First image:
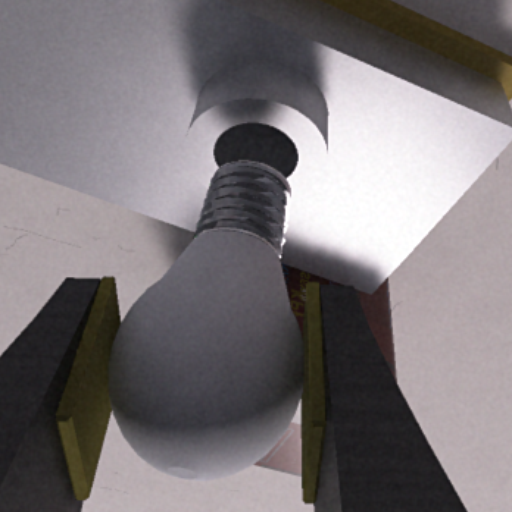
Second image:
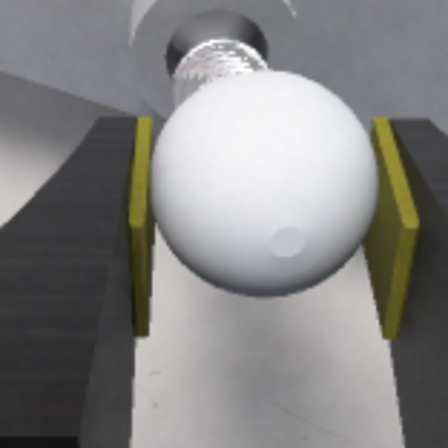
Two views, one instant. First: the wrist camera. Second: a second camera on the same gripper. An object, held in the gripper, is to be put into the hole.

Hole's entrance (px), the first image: [255, 155]
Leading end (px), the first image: [252, 186]
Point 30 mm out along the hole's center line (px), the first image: [232, 304]
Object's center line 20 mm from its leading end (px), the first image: [225, 296]
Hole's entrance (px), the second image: [217, 57]
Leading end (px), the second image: [220, 83]
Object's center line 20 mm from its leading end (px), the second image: [246, 145]
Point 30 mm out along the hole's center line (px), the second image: [236, 169]
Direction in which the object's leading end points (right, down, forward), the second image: [-0.12, -0.42, 0.90]
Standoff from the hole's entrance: 8 mm
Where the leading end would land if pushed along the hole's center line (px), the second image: [216, 59]
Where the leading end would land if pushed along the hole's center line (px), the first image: [257, 155]
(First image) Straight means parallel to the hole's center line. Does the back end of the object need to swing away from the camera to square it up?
No
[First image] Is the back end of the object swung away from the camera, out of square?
Yes
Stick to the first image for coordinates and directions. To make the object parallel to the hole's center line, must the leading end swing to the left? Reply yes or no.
Yes
